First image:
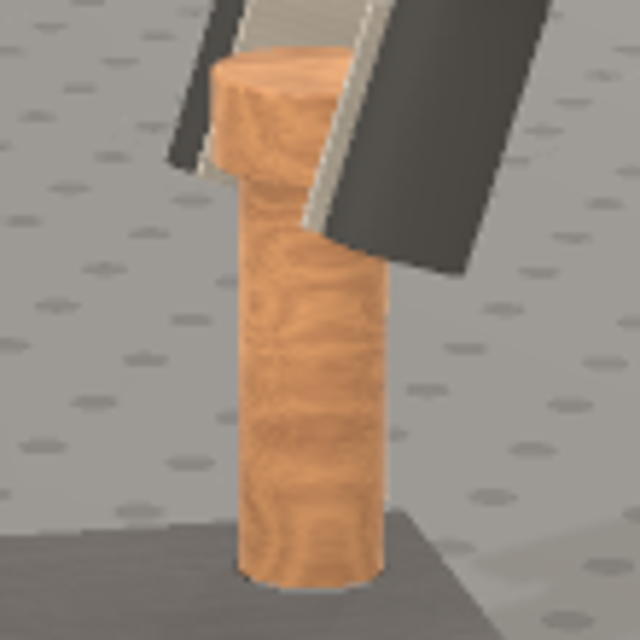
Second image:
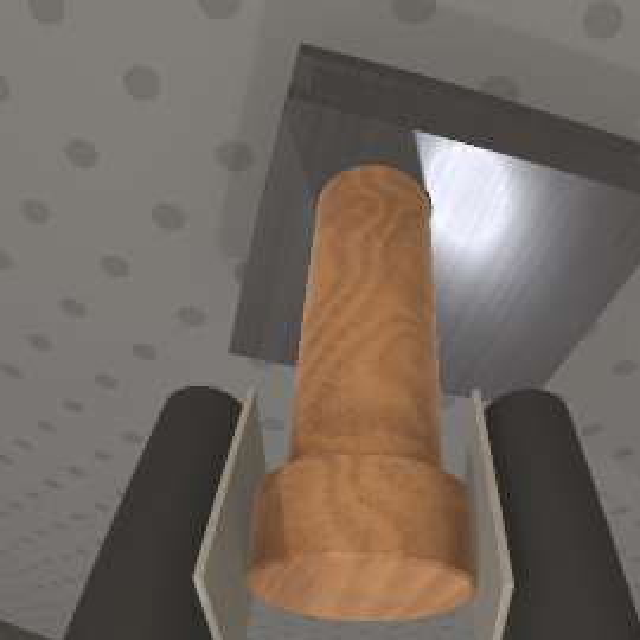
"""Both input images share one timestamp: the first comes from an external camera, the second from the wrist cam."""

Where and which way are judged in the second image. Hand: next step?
It's lined up and straight, so push it straight in.
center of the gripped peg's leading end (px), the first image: [311, 563]
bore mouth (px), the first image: [310, 565]
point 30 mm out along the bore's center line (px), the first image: [312, 367]
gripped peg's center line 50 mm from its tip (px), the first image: [314, 228]
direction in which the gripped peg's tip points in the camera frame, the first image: [-0.02, 0.91, 0.42]
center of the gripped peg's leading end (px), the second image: [373, 209]
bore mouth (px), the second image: [374, 210]
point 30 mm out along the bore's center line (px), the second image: [370, 332]
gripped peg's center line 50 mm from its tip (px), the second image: [365, 441]
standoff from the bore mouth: 0 mm
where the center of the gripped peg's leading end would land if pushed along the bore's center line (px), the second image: [373, 209]
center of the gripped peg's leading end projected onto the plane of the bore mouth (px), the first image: [311, 565]
